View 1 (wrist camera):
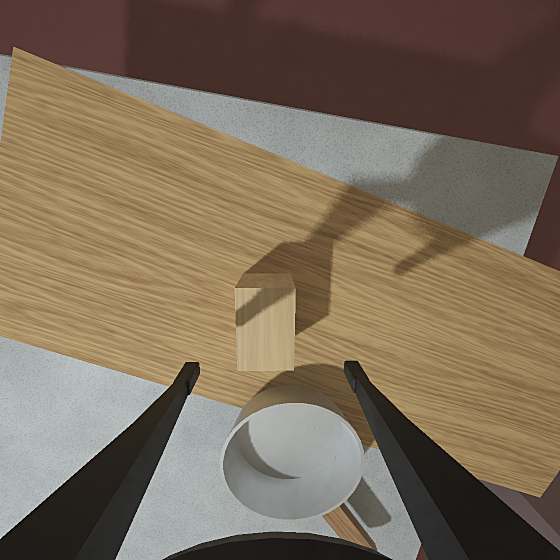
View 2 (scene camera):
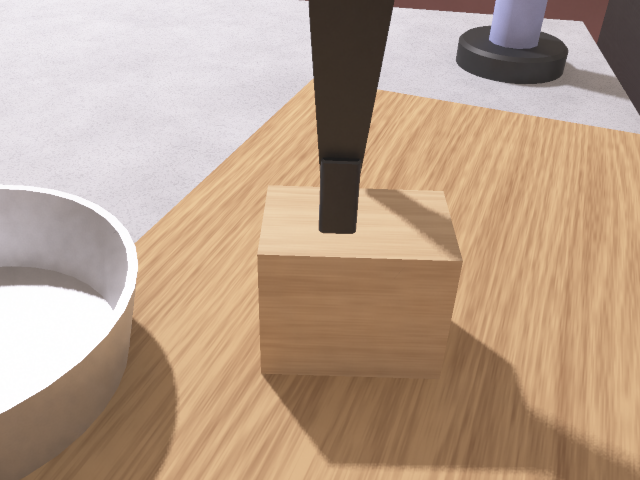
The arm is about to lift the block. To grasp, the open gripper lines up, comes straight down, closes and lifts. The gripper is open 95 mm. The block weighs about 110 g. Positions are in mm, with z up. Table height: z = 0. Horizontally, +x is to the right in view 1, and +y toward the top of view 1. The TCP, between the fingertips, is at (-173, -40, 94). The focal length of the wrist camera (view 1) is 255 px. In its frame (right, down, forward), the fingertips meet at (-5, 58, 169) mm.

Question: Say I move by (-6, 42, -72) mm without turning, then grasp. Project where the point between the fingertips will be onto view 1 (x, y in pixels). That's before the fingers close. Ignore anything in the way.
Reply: (265, 281)

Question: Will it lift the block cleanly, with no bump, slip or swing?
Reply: Yes.

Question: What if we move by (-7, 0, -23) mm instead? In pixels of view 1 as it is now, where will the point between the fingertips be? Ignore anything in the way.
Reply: (263, 350)

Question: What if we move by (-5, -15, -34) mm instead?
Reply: (266, 361)

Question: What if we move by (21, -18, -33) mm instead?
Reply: (298, 365)

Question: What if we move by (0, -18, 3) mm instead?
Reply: (272, 394)
